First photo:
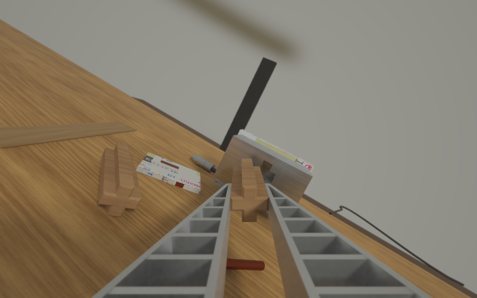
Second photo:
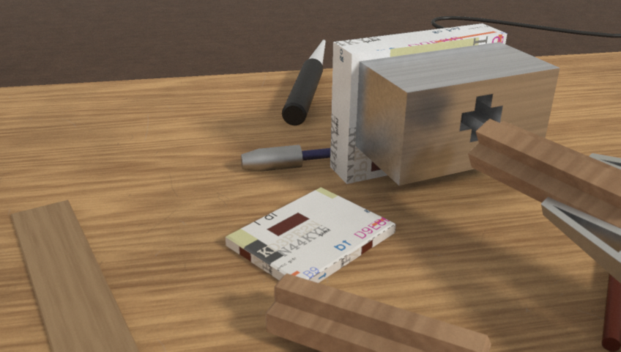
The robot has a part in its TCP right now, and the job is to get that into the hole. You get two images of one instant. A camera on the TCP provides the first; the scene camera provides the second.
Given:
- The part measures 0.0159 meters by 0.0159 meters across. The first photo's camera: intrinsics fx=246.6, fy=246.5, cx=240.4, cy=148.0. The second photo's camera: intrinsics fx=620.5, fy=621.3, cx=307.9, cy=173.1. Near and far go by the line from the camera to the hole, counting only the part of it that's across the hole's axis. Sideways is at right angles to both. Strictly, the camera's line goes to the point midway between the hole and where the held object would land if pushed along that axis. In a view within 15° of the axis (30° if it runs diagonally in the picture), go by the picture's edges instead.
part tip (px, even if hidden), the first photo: (246, 170)
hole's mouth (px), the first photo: (262, 172)
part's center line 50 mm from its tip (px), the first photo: (249, 201)
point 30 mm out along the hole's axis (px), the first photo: (257, 182)
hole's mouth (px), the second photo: (481, 118)
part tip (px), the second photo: (485, 142)
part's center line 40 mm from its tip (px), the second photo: (605, 198)
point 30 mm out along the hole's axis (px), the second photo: (545, 157)
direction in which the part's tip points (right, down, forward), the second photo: [-0.57, -0.39, 0.72]
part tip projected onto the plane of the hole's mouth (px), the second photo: (457, 124)
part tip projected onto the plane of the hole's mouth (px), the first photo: (250, 167)

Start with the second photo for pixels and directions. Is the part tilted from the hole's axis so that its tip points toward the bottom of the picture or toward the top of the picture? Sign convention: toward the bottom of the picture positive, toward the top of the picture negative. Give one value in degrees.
7

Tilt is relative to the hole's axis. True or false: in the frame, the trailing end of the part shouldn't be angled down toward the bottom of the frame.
False

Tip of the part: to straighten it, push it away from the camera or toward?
Away

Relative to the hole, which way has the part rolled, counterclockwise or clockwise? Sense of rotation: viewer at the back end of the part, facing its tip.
counterclockwise

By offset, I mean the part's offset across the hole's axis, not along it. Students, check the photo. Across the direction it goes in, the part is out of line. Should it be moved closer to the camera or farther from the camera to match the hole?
Farther

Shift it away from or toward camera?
Away

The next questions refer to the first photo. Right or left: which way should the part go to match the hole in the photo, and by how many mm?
Right, 8.7 mm

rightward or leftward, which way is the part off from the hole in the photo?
leftward
